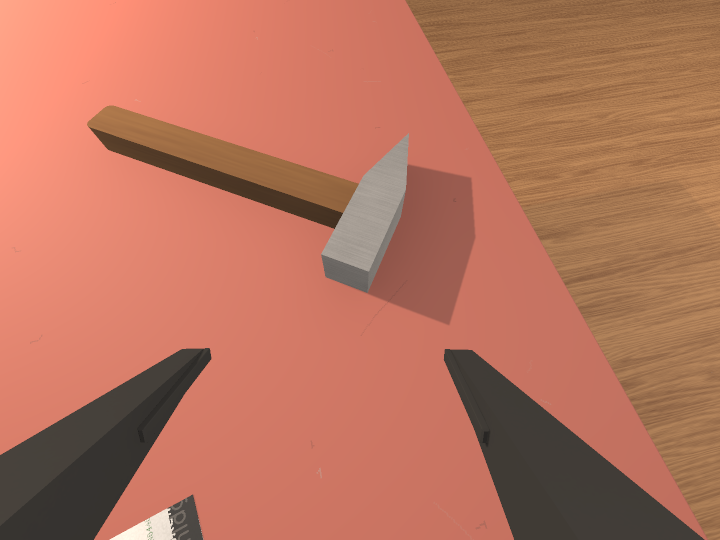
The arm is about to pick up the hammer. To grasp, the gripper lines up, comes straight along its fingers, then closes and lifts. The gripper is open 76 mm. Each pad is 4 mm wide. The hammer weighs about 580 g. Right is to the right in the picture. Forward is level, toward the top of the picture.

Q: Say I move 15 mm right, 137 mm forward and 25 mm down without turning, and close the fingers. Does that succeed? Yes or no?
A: No

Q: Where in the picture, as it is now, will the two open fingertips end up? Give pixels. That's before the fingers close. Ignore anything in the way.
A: (302, 128) and (432, 128)

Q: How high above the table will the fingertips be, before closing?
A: 50 mm
